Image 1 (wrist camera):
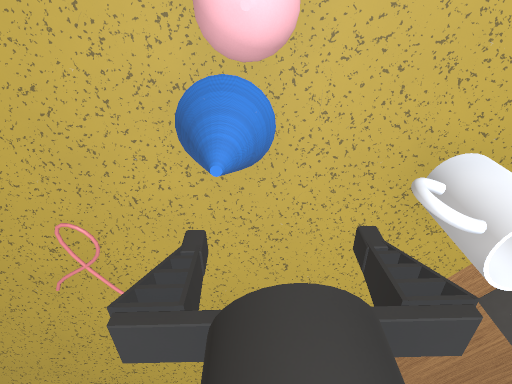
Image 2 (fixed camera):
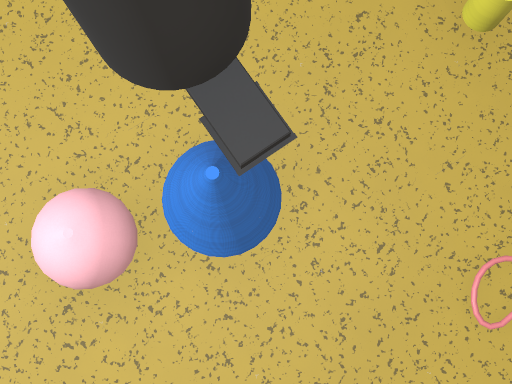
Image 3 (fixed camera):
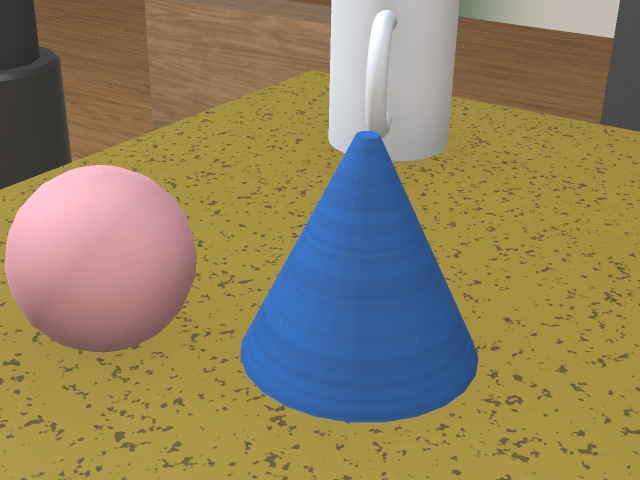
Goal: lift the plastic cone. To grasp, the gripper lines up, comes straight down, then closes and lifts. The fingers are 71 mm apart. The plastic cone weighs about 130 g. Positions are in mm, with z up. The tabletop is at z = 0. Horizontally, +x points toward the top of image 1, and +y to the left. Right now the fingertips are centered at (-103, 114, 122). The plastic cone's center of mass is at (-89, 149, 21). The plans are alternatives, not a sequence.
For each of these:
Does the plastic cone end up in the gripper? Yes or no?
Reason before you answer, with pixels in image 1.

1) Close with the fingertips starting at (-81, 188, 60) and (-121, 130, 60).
Open fingertips: (154, 148) and (249, 202)
Their height above the table: 60 mm
Way in: clear.
The fingers overlap it by 3 mm from their tips.
They meet a corner or a slope.
That's too steep for friction to hold.
Answer: No

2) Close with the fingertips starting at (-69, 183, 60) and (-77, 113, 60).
Open fingertips: (159, 130) and (277, 141)
Their height above the table: 60 mm
Way in: clear.
The fingers overlap it by 4 mm from their tips.
They meet a corner or a slope.
That's too steep for friction to hold.
Answer: No
